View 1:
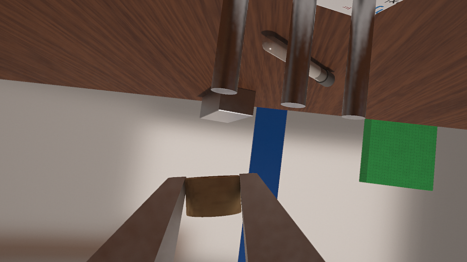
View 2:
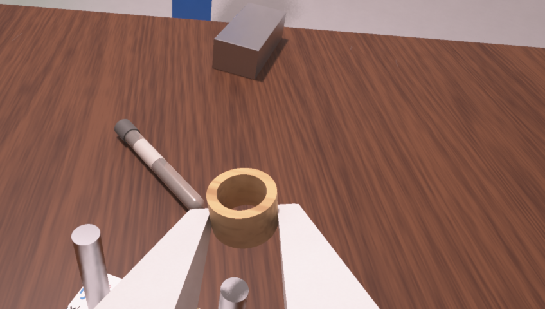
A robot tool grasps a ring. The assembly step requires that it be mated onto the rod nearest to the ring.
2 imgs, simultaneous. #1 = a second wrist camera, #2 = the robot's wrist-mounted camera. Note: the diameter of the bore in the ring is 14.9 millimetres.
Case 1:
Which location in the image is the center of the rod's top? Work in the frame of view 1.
[223, 91]
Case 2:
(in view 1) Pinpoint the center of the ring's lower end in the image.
[212, 176]
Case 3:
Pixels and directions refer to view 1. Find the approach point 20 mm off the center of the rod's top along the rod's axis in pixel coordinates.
[217, 142]
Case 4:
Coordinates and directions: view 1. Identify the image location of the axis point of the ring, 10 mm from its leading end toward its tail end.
[213, 203]
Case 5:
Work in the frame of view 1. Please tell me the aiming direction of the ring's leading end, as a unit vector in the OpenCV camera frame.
[-0.05, -0.99, 0.09]
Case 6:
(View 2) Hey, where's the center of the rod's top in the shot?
[234, 289]
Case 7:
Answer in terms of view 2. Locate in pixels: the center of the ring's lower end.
[245, 222]
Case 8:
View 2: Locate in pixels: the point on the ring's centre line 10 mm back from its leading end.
[242, 200]
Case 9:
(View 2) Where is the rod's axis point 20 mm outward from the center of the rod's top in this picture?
[240, 255]
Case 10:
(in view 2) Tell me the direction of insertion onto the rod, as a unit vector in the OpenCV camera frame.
[-0.15, 0.76, 0.64]
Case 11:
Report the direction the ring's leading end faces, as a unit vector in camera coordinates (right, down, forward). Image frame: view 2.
[0.03, 0.76, 0.65]
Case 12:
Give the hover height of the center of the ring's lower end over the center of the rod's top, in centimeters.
3.29 cm
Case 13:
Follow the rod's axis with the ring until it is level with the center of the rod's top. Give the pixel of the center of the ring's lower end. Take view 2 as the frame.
[235, 281]
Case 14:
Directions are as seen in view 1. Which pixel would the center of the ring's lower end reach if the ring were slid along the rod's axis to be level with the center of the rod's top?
[223, 93]
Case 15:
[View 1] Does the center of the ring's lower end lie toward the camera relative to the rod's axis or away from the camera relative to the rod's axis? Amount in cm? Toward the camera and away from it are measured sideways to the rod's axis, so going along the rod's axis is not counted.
away, 0.32 cm
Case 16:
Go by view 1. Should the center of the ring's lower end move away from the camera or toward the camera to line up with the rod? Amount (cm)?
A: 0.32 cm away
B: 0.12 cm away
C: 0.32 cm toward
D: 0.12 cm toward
C
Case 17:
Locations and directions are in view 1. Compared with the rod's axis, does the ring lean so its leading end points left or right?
left
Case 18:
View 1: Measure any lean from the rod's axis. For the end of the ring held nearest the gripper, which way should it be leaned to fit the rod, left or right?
left
